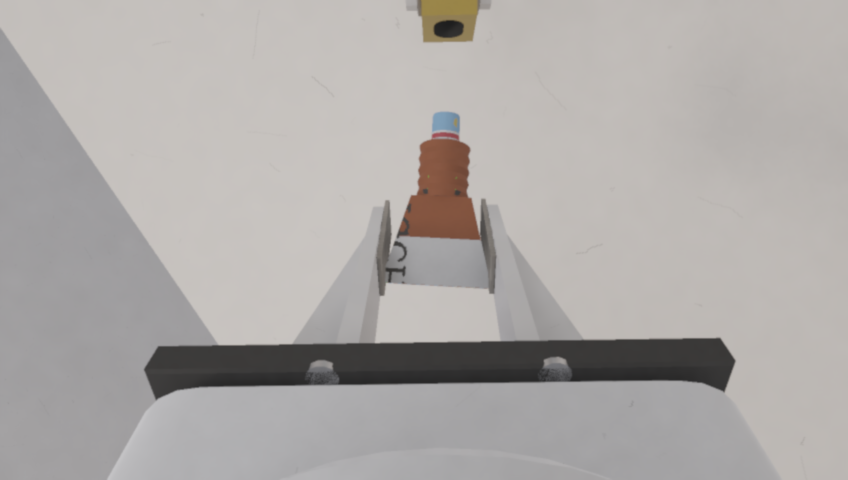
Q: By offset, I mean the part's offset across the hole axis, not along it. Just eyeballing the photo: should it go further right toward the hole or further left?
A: It should go further right.

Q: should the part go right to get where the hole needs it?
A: yes

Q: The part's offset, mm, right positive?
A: -0.9 mm

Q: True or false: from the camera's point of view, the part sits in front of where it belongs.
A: False

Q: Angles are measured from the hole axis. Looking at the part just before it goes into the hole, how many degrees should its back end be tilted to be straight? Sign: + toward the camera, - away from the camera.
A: -4°

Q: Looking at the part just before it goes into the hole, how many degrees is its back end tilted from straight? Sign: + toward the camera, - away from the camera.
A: +4°

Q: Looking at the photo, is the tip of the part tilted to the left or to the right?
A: To the right.

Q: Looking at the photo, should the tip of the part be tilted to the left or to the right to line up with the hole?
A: To the left.
